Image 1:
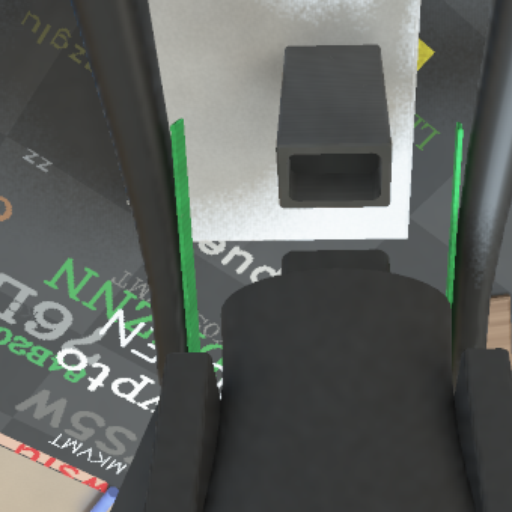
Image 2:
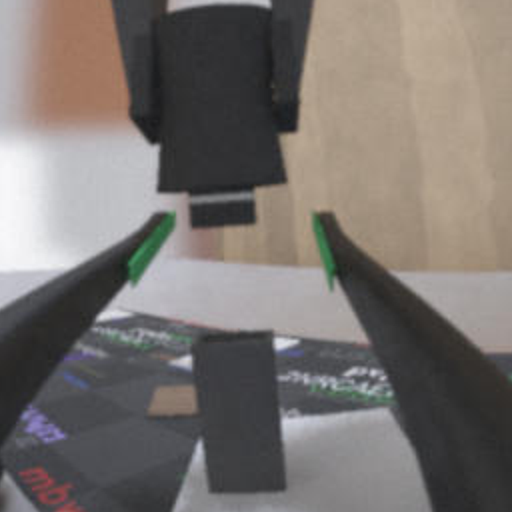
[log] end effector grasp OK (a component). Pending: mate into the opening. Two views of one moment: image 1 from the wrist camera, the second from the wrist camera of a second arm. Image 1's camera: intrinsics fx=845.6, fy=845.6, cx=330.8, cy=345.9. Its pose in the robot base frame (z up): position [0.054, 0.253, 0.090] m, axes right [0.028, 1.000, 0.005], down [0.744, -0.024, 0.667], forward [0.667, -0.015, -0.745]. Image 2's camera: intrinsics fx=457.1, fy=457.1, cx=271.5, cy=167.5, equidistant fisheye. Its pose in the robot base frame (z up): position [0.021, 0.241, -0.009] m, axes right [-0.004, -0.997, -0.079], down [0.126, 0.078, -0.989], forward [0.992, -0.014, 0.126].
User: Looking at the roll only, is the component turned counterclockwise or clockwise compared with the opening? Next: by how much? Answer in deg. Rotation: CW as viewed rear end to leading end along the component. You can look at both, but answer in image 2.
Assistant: 0 degrees
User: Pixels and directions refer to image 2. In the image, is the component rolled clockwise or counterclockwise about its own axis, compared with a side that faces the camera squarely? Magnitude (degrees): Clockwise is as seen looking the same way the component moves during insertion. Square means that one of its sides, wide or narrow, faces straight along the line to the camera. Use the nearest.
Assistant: 6 degrees clockwise
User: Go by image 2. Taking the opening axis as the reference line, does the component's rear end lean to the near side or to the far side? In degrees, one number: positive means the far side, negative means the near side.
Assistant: 0
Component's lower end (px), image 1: (335, 272)
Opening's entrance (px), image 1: (334, 177)
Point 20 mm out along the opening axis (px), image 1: (335, 246)
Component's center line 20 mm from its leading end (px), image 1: (336, 367)
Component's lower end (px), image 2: (224, 227)
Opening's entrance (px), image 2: (233, 336)
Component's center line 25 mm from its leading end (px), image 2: (217, 122)
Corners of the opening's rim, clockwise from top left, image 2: (203, 334), (267, 330), (266, 339), (196, 343)
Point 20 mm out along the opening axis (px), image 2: (226, 253)
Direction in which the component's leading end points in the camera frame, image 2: [0.08, 0.99, -0.13]
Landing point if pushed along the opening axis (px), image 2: (233, 336)
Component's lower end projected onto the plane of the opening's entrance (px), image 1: (334, 179)
